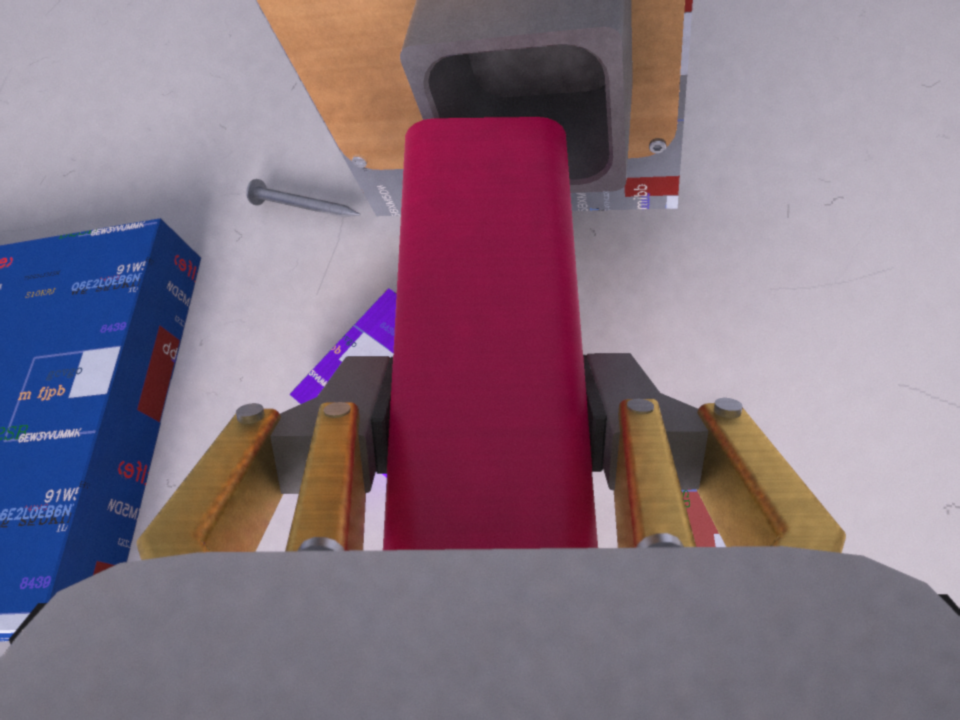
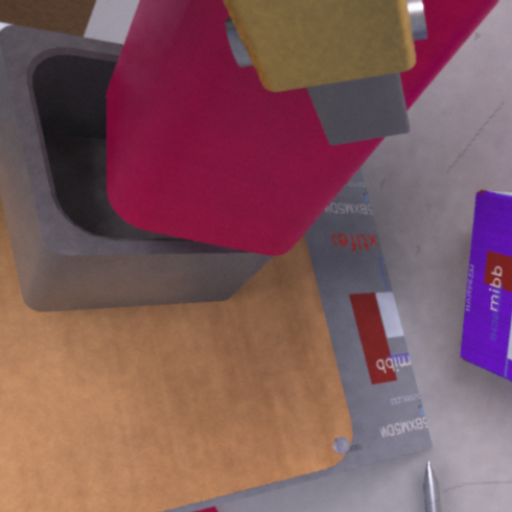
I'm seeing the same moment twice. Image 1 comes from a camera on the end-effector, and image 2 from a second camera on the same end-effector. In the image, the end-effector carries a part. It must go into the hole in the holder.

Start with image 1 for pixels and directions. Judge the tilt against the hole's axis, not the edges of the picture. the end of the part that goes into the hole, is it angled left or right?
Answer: left
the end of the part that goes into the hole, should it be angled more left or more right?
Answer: right
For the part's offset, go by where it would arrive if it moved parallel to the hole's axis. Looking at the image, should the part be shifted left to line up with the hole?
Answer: No
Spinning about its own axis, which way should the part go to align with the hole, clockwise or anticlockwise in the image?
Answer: It should go anticlockwise.
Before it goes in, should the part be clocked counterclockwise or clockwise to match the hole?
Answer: counterclockwise
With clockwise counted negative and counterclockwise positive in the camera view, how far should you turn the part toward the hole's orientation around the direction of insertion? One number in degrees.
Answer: +12°
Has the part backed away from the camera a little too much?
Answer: Yes
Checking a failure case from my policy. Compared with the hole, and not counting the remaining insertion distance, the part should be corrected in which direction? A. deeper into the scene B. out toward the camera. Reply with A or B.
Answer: B
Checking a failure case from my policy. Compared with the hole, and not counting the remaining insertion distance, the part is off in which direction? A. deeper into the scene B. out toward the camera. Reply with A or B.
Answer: A
